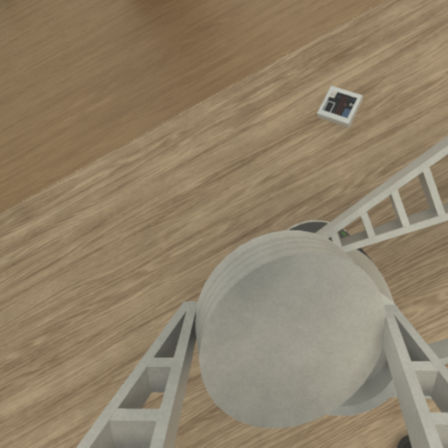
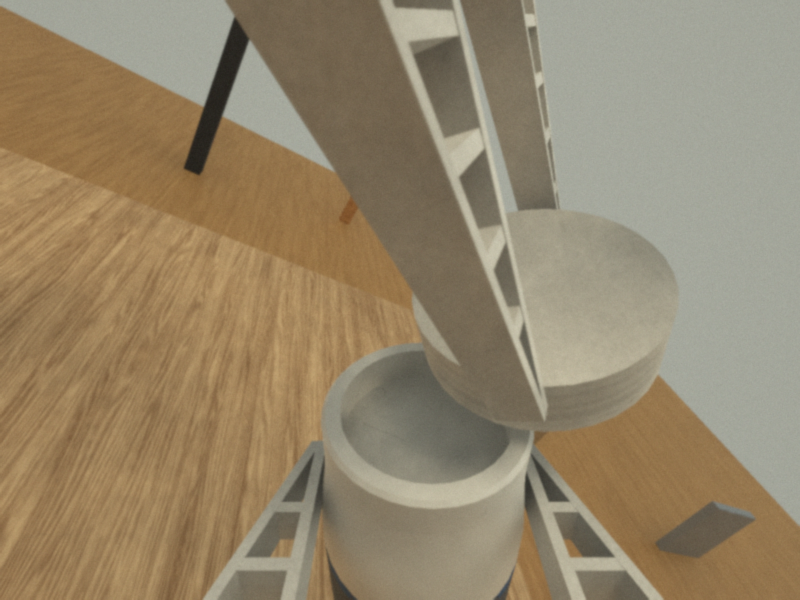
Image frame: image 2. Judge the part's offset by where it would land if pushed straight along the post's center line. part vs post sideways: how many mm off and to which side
21.9 mm, right
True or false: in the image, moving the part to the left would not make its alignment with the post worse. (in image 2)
True
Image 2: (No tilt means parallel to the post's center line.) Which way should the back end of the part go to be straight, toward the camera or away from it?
Away from the camera, by 14°.
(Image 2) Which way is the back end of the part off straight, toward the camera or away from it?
Toward the camera, by 14°.
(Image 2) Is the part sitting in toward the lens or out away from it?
out
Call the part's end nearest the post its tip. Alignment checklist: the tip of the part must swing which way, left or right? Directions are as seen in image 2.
left
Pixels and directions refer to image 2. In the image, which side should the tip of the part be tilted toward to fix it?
Left
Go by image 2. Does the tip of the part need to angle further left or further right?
Further left
